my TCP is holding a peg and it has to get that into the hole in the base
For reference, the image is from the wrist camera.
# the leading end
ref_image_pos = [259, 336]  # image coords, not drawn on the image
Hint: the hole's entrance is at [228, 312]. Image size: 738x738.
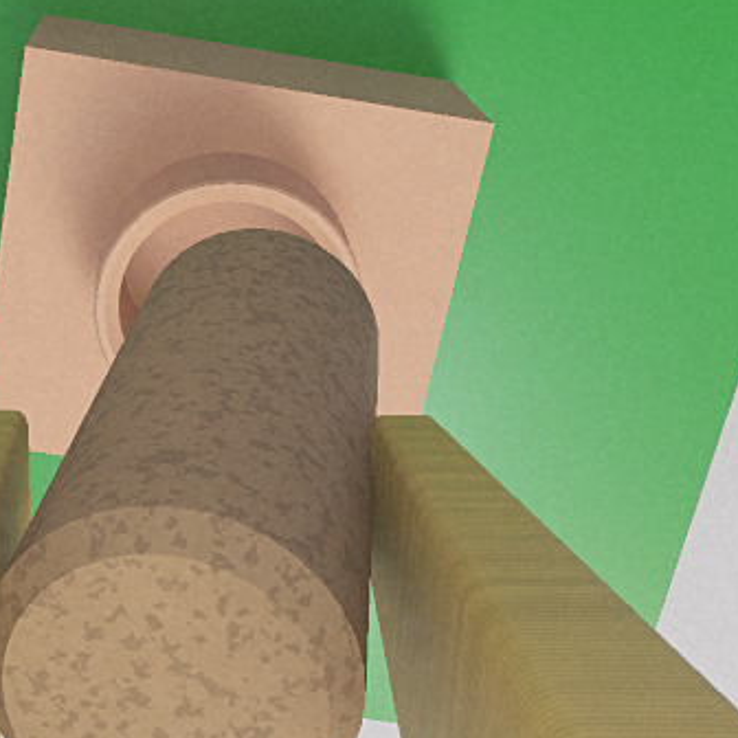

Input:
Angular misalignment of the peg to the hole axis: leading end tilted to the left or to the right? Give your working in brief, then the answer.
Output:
Leading end at [259, 336]
50 mm back along its center line: [187, 609]
If it were straight, that would be at [305, 618]
The difference has a component of 115.9 px to the left
At about 15.39 px/mm, that's 115.9 / 15.39 = 7.5 mm
Its back end leans asin(7.5 / 50) = 9° that way, so its leading end points to the right
Answer: Right
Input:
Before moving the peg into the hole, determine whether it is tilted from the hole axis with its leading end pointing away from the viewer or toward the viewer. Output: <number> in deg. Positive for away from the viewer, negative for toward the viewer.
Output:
+2
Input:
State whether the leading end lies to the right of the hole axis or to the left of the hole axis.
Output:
Right
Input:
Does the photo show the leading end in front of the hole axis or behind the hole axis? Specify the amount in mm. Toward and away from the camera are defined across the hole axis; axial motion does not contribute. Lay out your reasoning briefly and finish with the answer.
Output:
Leading end at [259, 336], hole at [228, 312]
Gap along the axis ≈ 31.3 mm
Pushed straight in, it lands at [243, 240]
Its miss has a component of 68.4 px toward the viewer
Scale that way ≈ 7.82 px/mm
Offset = 68.4 / 7.82 = 8.7 mm
Answer: 8.7 mm in front
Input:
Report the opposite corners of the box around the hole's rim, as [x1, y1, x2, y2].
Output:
[117, 205, 339, 413]
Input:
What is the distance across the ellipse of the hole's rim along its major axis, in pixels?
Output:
222
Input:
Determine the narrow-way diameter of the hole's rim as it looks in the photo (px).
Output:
206
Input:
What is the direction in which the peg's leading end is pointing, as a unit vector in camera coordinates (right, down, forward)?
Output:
[0.16, -0.34, 0.93]
